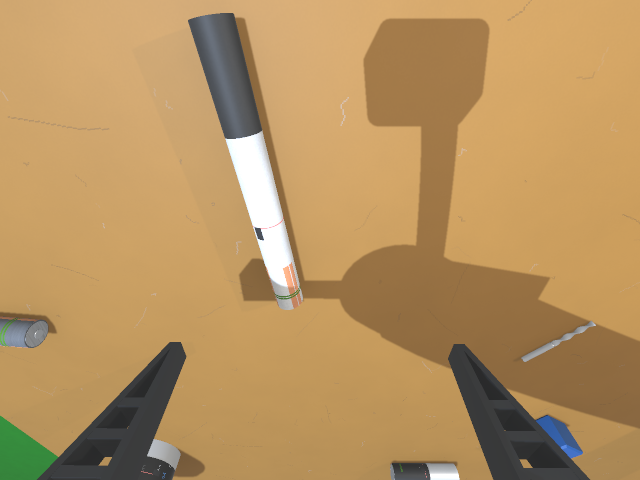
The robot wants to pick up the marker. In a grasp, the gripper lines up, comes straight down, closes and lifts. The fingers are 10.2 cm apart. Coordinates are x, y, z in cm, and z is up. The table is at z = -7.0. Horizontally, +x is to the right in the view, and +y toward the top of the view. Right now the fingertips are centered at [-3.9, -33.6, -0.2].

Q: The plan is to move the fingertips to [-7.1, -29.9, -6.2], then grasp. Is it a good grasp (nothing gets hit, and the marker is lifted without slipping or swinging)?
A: Yes.

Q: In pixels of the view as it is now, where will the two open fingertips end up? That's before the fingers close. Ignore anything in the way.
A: [144, 194] and [355, 196]

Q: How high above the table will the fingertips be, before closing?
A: 0.8 cm

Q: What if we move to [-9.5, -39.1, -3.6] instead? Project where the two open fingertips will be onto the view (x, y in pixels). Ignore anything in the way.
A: [133, 358] and [308, 360]

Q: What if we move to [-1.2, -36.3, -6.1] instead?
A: [278, 294] and [448, 296]

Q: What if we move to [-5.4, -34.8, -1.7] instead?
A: [169, 338] and [398, 339]

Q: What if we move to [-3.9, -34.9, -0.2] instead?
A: [192, 371] and [442, 373]

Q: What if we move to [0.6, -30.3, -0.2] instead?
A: [297, 286] and [614, 288]
